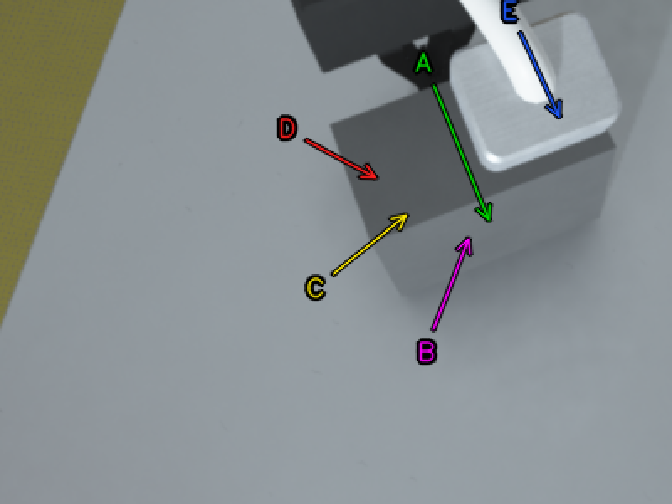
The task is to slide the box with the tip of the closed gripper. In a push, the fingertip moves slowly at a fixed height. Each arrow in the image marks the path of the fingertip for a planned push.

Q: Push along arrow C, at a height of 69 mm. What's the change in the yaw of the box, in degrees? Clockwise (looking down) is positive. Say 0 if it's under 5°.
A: 0
